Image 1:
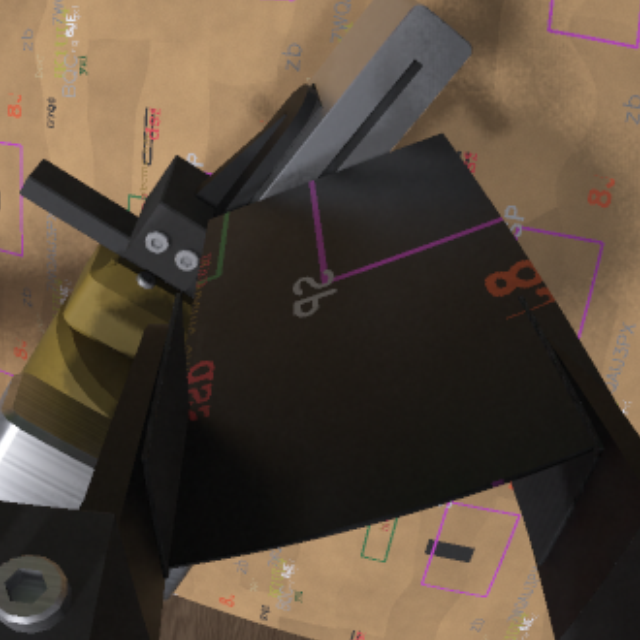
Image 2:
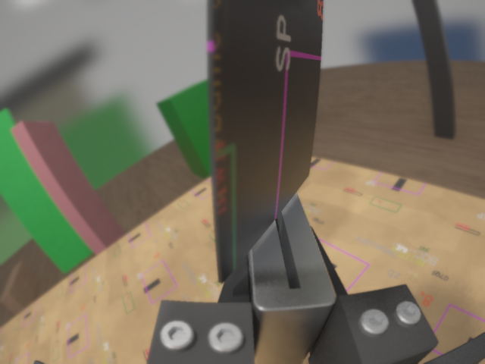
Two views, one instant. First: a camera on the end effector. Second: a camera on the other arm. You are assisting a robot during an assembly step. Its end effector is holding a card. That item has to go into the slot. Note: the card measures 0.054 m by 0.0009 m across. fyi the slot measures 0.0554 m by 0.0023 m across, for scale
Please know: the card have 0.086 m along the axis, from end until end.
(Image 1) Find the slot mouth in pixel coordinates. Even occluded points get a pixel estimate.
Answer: (336, 163)

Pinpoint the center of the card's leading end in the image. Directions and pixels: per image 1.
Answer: (324, 177)

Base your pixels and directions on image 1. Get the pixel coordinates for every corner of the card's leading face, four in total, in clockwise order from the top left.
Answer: (214, 217), (436, 134), (437, 138), (216, 220)

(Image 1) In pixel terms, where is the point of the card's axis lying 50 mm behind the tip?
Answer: (349, 316)

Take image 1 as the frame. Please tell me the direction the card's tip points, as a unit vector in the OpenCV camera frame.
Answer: [0.00, -0.48, 0.88]

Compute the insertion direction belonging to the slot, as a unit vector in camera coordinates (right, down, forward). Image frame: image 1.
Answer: [0.00, -0.48, 0.88]

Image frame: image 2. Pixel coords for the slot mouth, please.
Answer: (276, 209)

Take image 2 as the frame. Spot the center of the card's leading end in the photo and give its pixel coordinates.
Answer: (278, 214)

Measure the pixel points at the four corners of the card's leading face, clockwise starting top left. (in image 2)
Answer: (305, 176), (308, 177), (226, 280), (222, 278)

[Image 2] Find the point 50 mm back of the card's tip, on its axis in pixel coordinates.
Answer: (291, 7)

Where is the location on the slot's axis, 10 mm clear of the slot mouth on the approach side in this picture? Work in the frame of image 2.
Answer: (279, 177)

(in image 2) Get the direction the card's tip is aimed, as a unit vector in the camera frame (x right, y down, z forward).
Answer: [-0.01, 0.88, 0.47]

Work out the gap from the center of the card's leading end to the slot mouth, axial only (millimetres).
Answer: 1.2 mm

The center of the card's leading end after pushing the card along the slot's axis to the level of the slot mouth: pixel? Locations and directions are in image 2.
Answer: (277, 217)

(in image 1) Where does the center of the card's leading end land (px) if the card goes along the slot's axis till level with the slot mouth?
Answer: (324, 175)

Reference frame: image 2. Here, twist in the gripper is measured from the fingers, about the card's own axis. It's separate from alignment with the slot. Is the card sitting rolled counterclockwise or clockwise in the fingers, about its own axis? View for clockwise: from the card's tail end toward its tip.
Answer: counterclockwise

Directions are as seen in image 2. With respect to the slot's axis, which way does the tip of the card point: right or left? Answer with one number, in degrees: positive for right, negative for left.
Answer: 0

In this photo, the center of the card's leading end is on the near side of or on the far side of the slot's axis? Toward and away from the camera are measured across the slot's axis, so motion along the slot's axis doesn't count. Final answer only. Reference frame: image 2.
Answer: near side

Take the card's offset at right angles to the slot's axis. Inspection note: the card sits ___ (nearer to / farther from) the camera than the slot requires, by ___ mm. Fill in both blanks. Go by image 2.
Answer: Nearer to, 3.8 mm

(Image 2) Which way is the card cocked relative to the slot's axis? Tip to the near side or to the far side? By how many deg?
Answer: 0 degrees

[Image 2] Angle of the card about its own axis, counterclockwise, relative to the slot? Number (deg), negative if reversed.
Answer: -32

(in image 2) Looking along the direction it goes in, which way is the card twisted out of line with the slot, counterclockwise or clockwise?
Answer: It's twisted 32° clockwise out of line.

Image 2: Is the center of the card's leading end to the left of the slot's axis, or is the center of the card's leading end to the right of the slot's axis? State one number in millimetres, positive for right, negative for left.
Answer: 0.4
